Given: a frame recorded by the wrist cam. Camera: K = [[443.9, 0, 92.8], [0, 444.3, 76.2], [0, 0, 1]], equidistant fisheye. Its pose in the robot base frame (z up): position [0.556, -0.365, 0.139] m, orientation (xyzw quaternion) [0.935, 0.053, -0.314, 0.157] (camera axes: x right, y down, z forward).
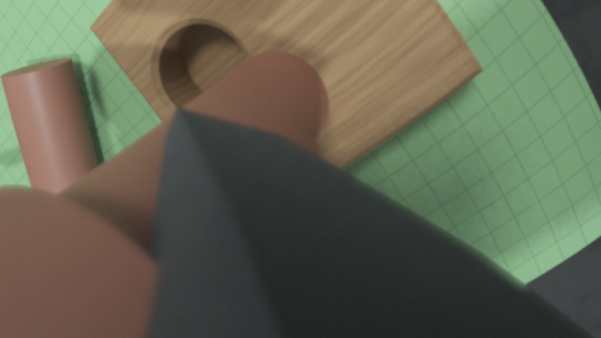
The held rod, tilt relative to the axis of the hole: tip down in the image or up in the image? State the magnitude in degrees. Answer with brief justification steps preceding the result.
Tip at (277, 103)
50 mm back along its center line: (205, 188)
If it were straight, that would be at (205, 188)
The difference has a component of 0.0 px down in the image
At about 4.61 px/mm, that's 0.0 / 4.61 = 0.0 mm
Its back end leans asin(0.0 / 50) = 0° that way
Answer: 0°

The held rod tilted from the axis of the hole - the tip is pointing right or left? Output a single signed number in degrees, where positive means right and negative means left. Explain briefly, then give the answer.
Tip at (277, 103)
50 mm back along its center line: (205, 188)
If it were straight, that would be at (205, 188)
The difference has a component of 0.0 px left
At about 5.19 px/mm, that's 0.0 / 5.19 = 0.0 mm
Its back end leans asin(0.0 / 50) = 0° that way
Answer: 0

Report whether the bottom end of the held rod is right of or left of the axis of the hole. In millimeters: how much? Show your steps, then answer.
Tip at (277, 103), hole at (200, 75)
Gap along the axis ≈ 0.2 mm
Pushed straight in, it lands at (277, 103)
Its miss has a component of 80.7 px right
Scale that way ≈ 3.33 px/mm
Offset = 80.7 / 3.33 = 24.2 mm
Answer: Right, 24.2 mm

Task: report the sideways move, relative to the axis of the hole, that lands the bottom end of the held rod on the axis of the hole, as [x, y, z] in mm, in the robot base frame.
[-24.2, 3.0, 0.0]

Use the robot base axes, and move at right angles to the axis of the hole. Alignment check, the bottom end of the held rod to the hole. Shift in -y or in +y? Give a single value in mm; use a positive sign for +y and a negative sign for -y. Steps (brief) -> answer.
Move right ≈ -24.2 mm, along [1.00, 0.00, 0.00]
Move down in the image ≈ -3.0 mm, along [0.00, -1.00, 0.00]
y: -24.2 × 0.0 + -3.0 × -1.0 = 3.0 mm
Answer: 3.0

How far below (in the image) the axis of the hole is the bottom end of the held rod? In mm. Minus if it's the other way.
3.0

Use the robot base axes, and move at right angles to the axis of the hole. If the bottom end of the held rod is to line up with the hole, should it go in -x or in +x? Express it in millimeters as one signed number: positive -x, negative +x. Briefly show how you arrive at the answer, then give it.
Move right ≈ -24.2 mm, along [1.00, 0.00, 0.00]
Move down in the image ≈ -3.0 mm, along [0.00, -1.00, 0.00]
x: -24.2 × 1.0 + -3.0 × 0.0 = -24.2 mm
Answer: 24.2

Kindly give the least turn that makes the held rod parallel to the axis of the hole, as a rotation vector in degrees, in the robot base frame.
[0, 0, 0]

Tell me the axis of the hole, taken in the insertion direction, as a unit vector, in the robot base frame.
[0.00, 0.00, -1.00]
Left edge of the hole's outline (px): (155, 65)
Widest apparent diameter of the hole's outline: 102 px
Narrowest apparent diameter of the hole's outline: 89 px
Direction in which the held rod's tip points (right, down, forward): [0.60, -0.26, 0.75]
